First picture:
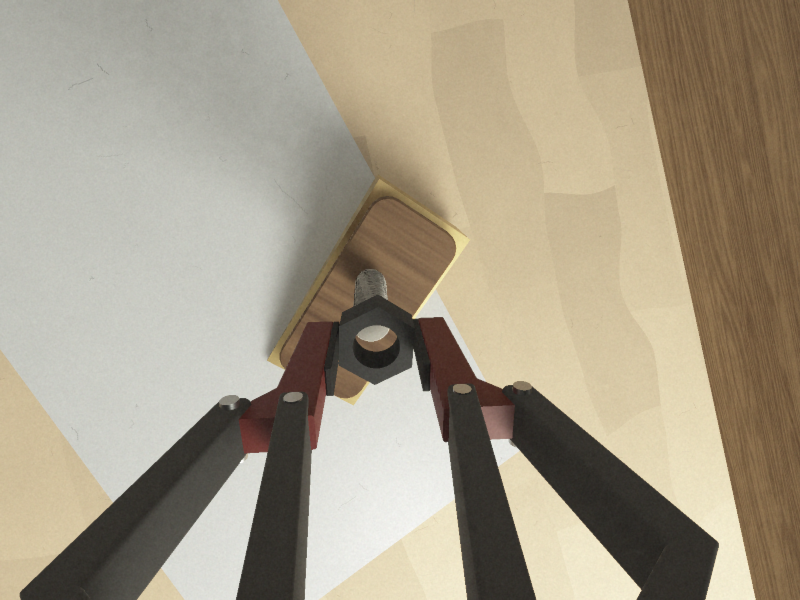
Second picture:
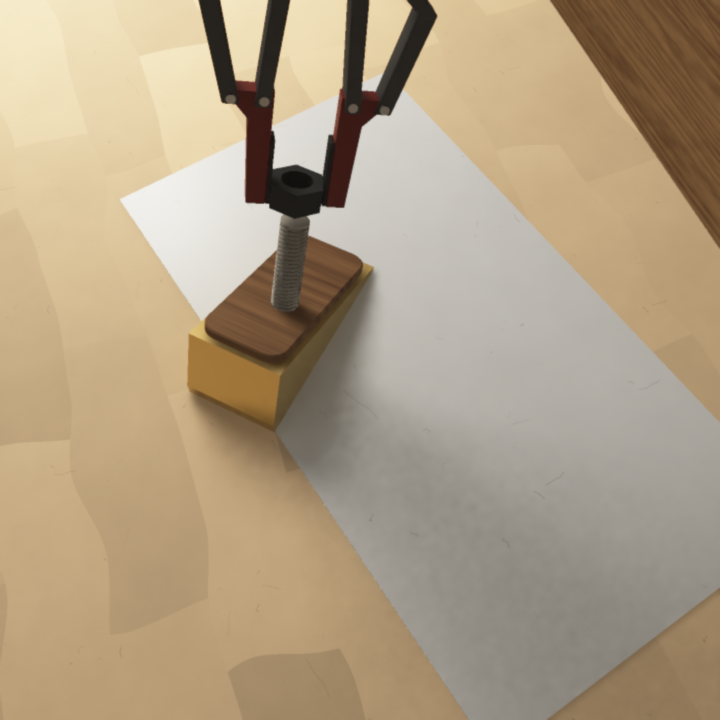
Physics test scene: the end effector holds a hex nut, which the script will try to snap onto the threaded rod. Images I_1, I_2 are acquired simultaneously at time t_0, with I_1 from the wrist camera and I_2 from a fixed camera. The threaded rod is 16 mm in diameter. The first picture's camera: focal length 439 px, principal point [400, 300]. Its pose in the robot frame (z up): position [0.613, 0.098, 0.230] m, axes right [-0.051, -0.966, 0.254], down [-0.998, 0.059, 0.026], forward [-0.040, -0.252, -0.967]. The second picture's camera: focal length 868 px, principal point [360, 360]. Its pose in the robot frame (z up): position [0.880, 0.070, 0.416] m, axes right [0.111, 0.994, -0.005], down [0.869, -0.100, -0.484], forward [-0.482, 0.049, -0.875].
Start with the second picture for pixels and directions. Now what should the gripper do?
Shift the hex nut 1.7 mm to the right and 1.7 mm further from the camera. Then push it straight on.
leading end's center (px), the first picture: [376, 331]
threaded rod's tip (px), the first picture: [371, 324]
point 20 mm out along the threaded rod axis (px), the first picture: [371, 345]
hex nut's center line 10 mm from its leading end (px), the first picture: [376, 342]
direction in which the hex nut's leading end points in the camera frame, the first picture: [-0.06, -0.33, 0.94]
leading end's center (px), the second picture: [294, 202]
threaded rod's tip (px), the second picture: [295, 219]
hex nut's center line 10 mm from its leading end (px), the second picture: [296, 185]
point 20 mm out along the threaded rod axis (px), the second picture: [299, 186]
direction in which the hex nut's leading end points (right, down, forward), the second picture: [-0.16, 0.73, 0.67]
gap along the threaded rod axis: 10.8 mm
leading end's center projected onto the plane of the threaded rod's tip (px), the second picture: [291, 220]
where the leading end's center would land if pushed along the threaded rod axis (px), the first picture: [375, 320]

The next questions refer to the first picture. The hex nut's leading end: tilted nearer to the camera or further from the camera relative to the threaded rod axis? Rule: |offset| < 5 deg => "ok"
ok
